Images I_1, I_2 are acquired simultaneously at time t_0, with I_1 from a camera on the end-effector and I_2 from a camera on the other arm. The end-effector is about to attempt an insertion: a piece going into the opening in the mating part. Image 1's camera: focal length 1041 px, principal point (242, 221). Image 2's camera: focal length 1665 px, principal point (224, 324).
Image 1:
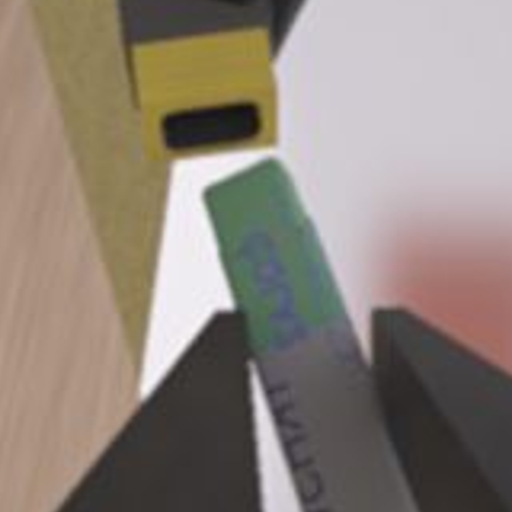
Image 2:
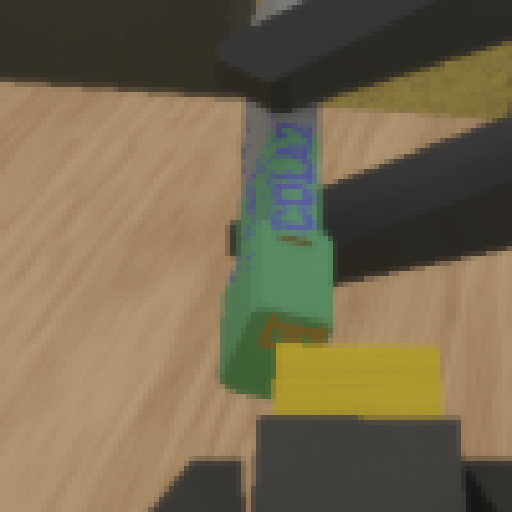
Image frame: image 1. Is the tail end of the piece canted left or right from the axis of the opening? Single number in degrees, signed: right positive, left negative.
+8
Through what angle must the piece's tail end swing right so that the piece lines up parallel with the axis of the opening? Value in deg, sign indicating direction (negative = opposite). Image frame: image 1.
-8
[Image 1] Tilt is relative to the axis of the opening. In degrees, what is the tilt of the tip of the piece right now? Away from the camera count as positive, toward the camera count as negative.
-2°
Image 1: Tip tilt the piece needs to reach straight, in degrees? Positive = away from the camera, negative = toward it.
+2°
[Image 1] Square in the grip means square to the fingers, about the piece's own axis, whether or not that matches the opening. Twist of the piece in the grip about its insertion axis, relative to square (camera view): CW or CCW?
CCW
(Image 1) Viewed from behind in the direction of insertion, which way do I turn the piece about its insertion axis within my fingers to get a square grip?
Clockwise
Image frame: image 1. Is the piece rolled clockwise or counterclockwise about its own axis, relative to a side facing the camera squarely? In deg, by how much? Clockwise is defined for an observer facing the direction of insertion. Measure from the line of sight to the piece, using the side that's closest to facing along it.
Counterclockwise, 11°
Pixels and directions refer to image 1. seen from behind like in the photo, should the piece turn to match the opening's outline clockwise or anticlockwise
clockwise
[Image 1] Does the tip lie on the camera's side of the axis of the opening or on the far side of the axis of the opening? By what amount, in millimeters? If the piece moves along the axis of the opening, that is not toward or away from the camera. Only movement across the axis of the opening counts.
Far side, 10.0 mm
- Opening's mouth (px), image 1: (211, 126)
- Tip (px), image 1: (245, 183)
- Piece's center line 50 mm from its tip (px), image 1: (337, 442)
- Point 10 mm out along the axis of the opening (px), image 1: (219, 174)
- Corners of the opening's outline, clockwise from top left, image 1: (161, 114), (257, 101), (258, 138), (167, 151)
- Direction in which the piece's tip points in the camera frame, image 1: [-0.29, -0.83, 0.47]
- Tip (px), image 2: (275, 357)
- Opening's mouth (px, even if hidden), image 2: (356, 424)
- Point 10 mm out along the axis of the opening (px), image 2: (357, 370)
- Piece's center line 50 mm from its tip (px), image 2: (280, 97)
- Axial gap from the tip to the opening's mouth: 6.4 mm
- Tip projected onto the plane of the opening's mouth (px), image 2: (272, 391)
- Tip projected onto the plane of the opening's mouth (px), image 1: (240, 154)
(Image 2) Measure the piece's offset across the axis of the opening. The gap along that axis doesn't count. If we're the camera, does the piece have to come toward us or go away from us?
away from us
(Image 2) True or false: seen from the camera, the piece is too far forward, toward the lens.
True
